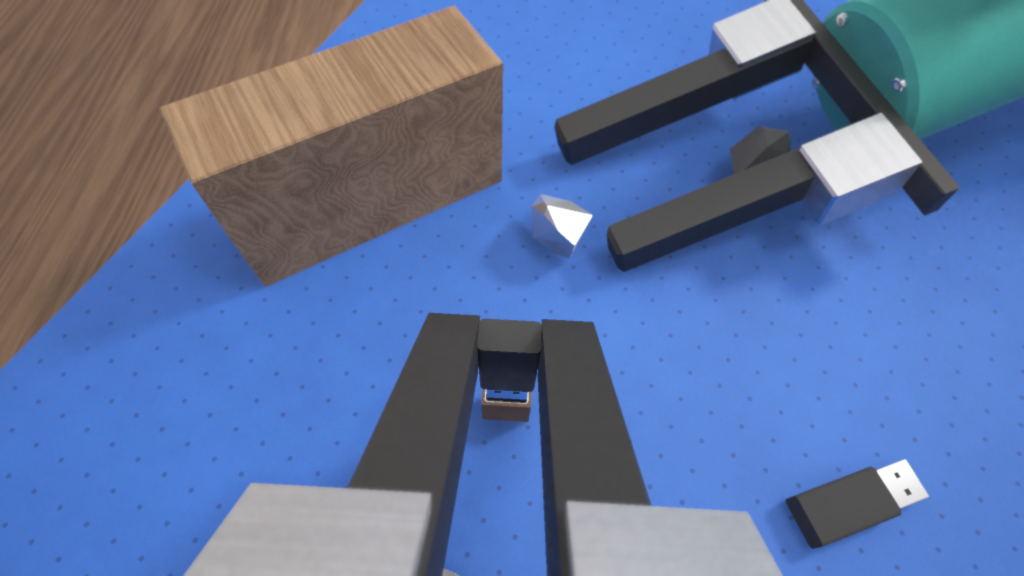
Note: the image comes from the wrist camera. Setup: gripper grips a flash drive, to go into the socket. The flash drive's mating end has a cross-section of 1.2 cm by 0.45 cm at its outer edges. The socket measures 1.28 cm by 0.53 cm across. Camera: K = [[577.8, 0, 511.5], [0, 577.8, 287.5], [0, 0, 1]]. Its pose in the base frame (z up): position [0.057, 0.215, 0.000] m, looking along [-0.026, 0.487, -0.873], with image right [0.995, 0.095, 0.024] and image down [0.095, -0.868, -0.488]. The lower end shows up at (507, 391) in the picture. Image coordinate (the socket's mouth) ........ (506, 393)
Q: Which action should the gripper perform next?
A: Move the flash drive 1.8 mm away from the viewer. Then slide it straight in.
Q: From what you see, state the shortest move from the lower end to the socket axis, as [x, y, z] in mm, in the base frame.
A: [-0.1, 1.8, 0.0]
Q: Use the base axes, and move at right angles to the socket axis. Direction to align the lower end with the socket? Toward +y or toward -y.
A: +y
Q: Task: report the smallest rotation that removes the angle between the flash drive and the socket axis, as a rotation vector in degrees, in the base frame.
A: [0, 0, 0]
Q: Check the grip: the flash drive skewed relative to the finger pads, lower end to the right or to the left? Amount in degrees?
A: 0°
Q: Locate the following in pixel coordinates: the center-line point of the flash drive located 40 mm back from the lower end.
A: (509, 335)
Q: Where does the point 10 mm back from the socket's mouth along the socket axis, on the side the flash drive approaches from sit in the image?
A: (507, 382)
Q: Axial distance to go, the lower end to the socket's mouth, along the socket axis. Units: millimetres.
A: 7.5 mm
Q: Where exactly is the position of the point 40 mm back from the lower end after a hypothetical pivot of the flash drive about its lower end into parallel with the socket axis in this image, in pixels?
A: (509, 335)
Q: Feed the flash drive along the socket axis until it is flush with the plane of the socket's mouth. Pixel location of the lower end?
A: (506, 399)
